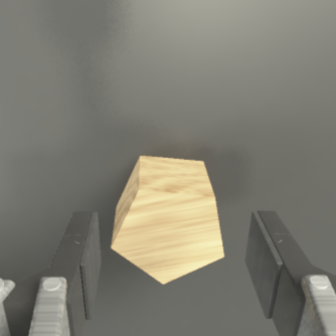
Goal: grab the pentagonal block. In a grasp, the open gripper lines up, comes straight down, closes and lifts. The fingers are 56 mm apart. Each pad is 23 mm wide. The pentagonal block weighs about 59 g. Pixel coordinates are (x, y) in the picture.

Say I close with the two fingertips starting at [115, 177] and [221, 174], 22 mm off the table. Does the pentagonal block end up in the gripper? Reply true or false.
true
